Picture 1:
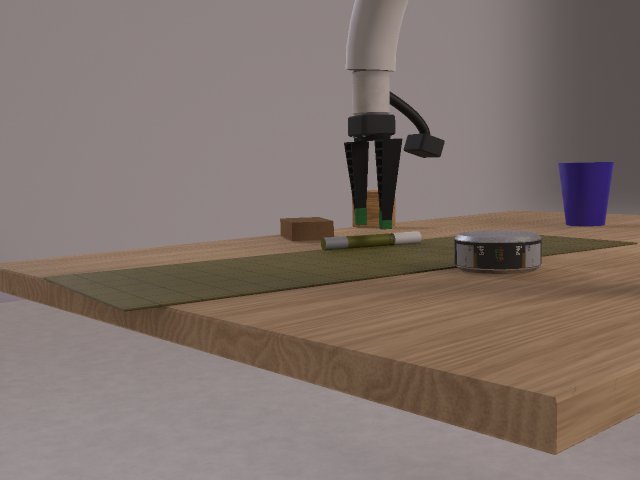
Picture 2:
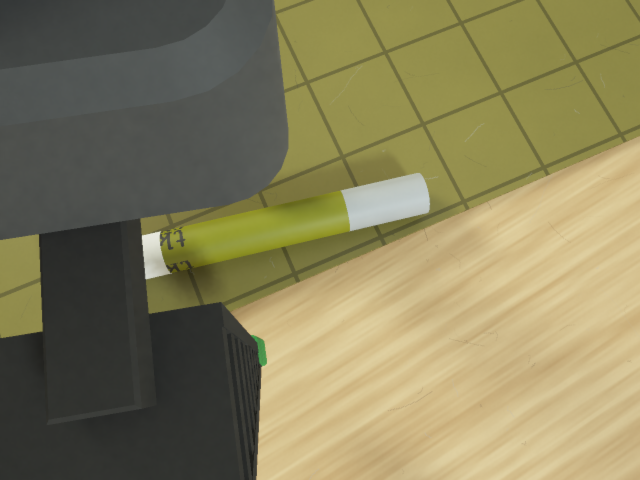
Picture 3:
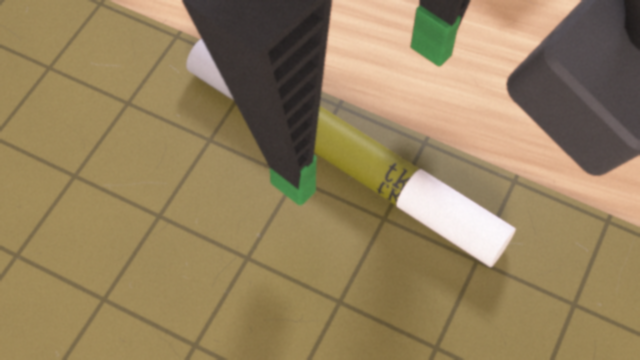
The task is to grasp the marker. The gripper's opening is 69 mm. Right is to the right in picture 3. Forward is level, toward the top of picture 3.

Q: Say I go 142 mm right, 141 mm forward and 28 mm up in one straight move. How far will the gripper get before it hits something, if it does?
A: All the way
